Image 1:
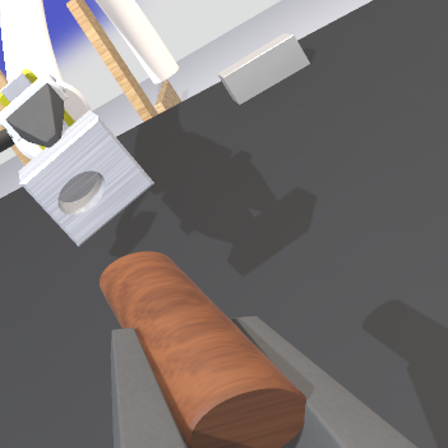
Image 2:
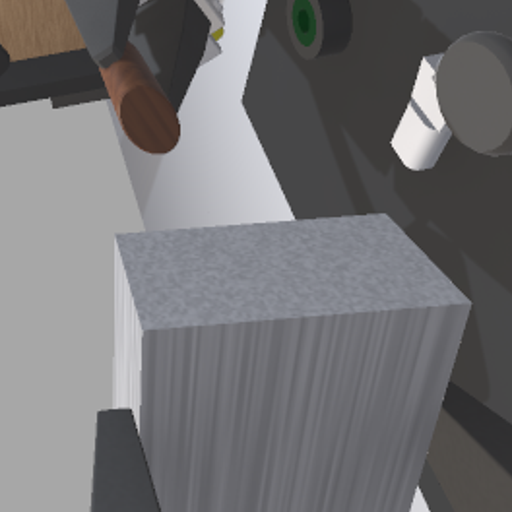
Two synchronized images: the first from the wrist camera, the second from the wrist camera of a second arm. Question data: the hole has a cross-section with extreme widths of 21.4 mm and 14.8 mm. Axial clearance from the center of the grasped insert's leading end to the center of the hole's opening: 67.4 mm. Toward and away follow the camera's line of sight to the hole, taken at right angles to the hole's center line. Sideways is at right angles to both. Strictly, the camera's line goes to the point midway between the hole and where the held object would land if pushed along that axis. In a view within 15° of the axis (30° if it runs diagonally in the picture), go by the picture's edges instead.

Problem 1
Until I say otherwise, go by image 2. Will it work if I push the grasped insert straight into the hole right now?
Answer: Not yet. Swing the grasped insert's rear end 4° towards the camera, pivoting on its tip. Roll it 32° counterclockwise, as seen from its rear end. Move the grasped insert 2.5 mm towards the camera. Then slide it straight in.
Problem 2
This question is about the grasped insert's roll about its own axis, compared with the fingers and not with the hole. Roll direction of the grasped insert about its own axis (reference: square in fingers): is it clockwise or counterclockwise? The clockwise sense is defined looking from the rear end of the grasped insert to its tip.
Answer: Counterclockwise
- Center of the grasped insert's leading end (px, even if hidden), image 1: (137,275)
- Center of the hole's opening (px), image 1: (81,193)
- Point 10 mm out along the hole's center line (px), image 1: (86,201)
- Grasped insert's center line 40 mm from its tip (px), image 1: (227,396)
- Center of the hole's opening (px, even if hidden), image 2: (244,309)
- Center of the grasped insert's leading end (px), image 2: (149,121)
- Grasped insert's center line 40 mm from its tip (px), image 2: (124,70)
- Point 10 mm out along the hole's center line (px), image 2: (223,265)
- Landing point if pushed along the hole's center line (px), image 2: (249,321)
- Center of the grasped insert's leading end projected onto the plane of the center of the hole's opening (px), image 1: (87,190)
